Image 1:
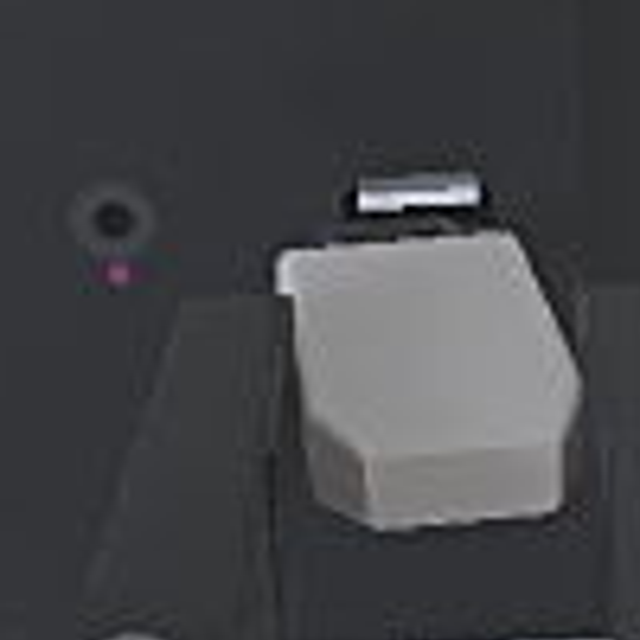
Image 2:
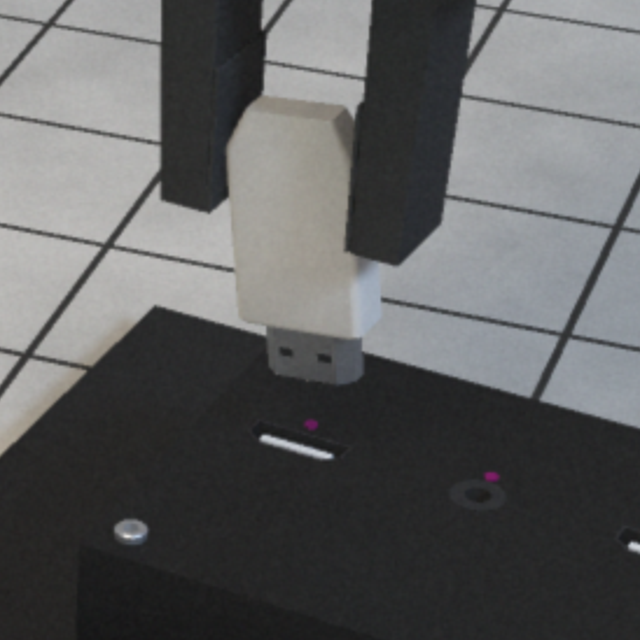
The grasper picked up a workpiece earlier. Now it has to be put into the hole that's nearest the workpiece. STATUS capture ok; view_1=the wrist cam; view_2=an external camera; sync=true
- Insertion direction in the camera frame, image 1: [-0.01, -0.49, 0.87]
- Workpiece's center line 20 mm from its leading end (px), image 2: (305, 251)
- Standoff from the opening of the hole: 1.4 cm
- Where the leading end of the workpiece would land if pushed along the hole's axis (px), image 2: (307, 454)
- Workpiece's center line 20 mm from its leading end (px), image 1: (417, 342)
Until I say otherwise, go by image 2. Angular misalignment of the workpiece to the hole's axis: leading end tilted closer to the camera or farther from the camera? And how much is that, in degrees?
3.0 degrees closer
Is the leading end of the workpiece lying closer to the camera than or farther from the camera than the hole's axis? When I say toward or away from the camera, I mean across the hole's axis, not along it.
Closer
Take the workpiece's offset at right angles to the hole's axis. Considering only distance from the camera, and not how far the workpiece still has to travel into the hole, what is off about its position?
It is too close to the camera
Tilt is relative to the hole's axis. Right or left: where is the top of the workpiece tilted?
left
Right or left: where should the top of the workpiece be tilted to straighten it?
right
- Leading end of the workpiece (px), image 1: (385, 242)
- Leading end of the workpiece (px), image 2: (313, 374)
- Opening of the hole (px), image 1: (416, 202)
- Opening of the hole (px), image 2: (296, 442)
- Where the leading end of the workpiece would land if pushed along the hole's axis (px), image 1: (386, 181)
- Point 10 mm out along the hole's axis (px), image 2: (301, 385)
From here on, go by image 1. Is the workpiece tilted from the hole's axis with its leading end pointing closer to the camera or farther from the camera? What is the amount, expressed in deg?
0.5 degrees farther
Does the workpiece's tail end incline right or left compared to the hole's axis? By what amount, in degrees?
7.9 degrees right
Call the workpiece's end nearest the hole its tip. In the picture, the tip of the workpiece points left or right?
left
